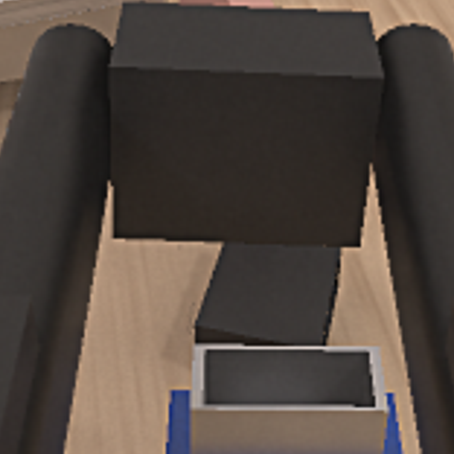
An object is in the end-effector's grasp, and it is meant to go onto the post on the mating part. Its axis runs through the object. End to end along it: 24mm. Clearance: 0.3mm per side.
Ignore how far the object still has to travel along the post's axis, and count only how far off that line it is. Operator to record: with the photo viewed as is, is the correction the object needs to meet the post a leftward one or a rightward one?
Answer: Rightward
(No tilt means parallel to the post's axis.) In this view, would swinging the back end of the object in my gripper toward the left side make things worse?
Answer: No
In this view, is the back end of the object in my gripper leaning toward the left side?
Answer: No
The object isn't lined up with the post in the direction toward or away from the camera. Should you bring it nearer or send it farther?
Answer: Nearer
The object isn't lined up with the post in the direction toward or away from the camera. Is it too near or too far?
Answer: Too far
